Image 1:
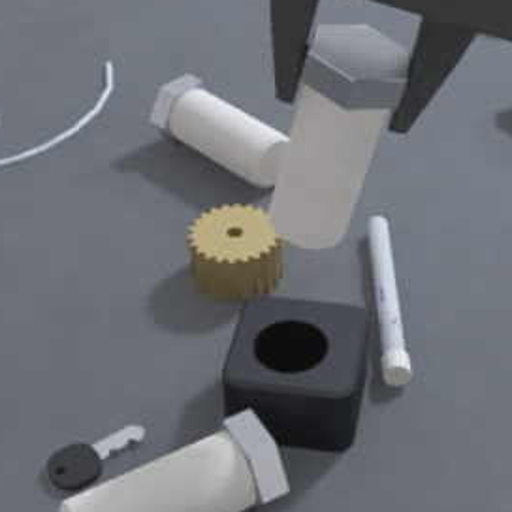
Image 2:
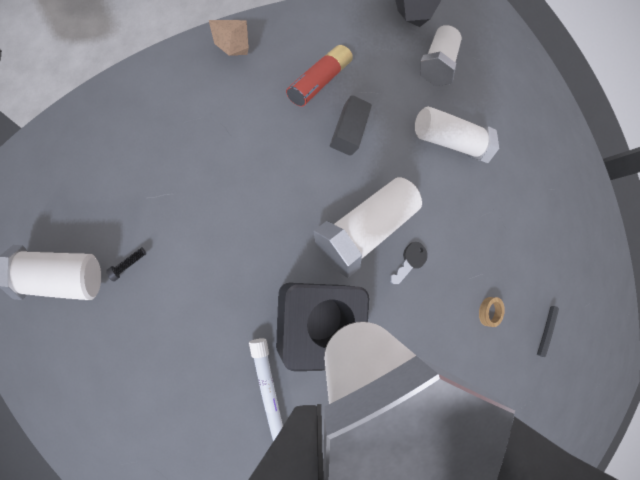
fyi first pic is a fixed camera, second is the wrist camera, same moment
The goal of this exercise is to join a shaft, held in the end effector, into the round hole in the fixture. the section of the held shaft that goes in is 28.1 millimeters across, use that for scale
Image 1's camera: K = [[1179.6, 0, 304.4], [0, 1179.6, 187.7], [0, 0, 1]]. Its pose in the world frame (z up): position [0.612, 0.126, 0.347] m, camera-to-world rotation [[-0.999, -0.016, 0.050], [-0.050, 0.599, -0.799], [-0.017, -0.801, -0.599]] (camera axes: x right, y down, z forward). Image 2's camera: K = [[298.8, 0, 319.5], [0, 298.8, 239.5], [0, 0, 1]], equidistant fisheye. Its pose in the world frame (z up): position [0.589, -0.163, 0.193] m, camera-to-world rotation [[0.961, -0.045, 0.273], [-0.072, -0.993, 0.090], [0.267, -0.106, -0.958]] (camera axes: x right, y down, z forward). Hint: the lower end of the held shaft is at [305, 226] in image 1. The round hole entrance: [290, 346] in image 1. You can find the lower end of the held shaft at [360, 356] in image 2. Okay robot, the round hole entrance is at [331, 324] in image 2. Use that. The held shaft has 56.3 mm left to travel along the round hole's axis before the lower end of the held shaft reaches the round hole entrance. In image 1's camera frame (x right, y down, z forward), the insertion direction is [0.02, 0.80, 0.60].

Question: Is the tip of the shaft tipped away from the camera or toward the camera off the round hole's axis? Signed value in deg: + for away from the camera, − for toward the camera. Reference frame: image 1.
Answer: 2
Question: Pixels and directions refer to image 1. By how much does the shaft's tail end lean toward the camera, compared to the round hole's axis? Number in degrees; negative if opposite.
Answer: 2
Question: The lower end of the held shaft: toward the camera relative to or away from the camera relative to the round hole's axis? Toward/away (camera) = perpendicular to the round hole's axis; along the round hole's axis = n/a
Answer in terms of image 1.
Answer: away
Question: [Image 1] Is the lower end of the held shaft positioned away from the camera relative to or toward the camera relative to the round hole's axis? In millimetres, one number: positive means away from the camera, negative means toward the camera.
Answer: 2.3
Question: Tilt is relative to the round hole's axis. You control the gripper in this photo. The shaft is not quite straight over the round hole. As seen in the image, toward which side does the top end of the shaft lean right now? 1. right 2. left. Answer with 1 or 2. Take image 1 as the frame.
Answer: 1
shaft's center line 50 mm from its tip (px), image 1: [341, 111]
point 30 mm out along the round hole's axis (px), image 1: [288, 286]
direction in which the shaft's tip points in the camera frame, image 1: [-0.24, 0.77, 0.60]
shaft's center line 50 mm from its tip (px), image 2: [391, 414]
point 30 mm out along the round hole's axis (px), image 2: [351, 334]
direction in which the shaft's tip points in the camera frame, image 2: [-0.01, 0.10, 1.00]
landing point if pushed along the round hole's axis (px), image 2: [321, 330]
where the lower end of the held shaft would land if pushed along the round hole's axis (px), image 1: [307, 341]
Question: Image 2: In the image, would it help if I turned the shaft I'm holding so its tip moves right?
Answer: No
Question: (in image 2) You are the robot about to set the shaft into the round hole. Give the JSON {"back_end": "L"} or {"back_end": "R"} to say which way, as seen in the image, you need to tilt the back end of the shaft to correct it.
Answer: {"back_end": "R"}
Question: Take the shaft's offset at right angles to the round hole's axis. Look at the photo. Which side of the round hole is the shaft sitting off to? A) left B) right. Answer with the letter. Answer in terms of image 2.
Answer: A
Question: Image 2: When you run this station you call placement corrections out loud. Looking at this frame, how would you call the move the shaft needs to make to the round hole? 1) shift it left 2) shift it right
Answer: 2
